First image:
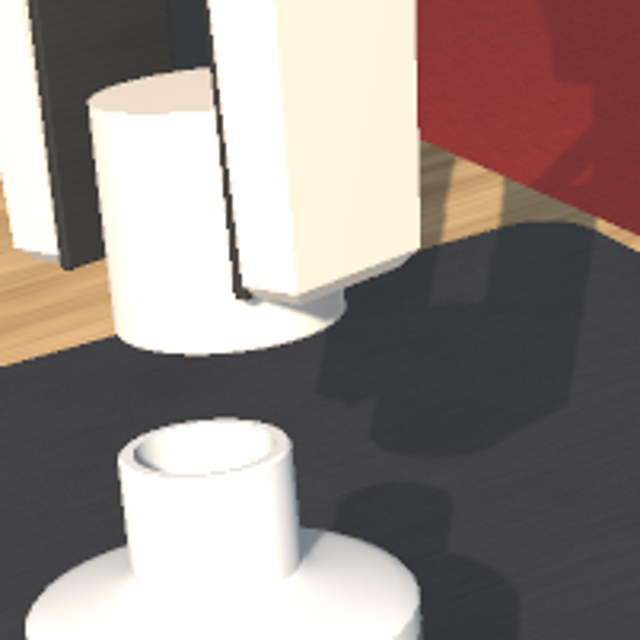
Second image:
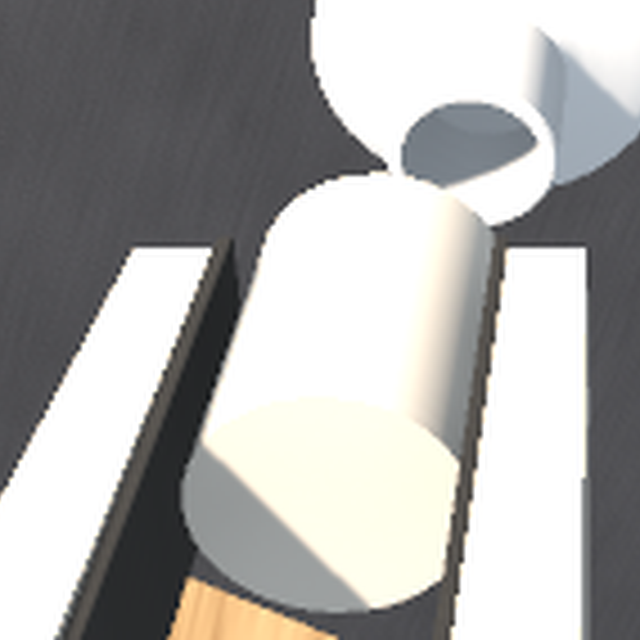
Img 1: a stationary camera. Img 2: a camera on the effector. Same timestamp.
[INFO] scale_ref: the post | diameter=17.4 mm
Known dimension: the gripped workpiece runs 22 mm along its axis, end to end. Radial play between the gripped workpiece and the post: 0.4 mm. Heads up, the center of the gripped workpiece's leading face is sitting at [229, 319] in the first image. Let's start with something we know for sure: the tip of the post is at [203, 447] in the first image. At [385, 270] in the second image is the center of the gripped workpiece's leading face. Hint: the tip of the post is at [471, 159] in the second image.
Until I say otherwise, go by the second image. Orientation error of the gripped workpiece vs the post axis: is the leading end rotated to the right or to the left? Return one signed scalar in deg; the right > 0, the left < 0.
0.0
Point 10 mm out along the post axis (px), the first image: [193, 352]
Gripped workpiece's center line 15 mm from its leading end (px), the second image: [349, 419]
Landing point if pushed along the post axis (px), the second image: [412, 156]
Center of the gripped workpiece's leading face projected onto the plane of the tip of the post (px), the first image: [244, 459]
